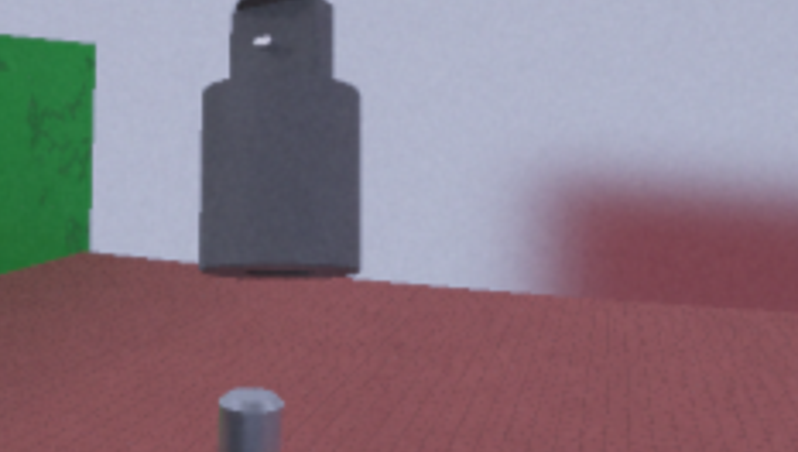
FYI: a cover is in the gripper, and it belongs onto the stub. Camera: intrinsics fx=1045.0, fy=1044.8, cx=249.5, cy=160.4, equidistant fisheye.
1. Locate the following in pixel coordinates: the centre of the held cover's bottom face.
x=280, y=273

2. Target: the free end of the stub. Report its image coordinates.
x=251, y=394

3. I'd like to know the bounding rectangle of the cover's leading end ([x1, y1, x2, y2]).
[198, 265, 361, 279]

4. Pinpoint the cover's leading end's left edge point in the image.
x=198, y=272

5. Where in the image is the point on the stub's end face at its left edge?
x=227, y=393

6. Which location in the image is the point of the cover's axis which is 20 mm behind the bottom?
x=281, y=97

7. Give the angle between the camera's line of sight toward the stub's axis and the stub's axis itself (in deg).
73

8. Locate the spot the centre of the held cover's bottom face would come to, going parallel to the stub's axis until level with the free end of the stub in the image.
x=274, y=395

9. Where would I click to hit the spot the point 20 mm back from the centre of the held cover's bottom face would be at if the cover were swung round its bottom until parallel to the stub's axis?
x=287, y=91

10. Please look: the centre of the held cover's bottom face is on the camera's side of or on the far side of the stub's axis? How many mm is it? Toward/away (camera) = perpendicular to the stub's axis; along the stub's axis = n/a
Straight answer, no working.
0 mm

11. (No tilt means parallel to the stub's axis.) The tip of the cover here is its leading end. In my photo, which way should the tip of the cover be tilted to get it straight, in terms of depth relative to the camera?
Away from the camera

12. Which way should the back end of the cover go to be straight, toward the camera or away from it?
Toward the camera, by 15°.
